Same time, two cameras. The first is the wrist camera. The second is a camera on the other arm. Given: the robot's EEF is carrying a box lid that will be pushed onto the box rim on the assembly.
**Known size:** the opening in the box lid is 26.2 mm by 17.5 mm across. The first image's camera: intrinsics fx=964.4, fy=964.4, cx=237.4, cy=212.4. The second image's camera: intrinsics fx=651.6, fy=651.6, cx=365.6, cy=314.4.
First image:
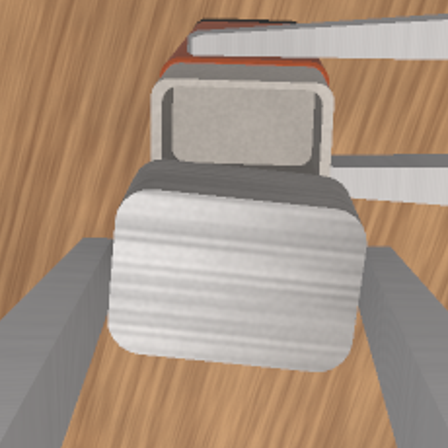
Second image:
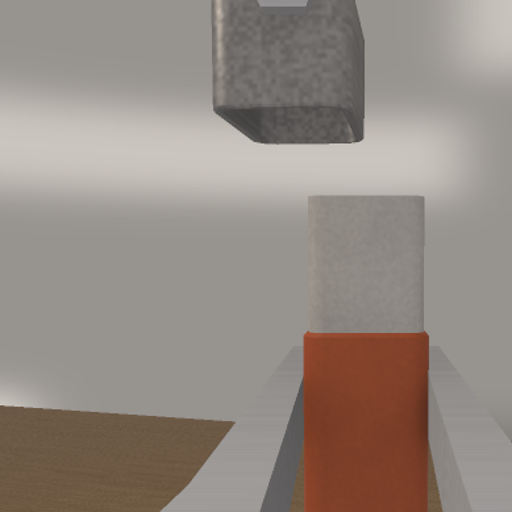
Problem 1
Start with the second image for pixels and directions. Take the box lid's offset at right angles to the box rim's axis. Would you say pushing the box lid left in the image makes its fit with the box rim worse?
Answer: Yes
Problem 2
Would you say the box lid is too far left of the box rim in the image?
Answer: Yes
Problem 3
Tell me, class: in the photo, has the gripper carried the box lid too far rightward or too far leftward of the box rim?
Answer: It has carried it too far leftward.
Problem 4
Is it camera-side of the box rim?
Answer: No.
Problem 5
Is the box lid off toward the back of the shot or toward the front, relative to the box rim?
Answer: Toward the back
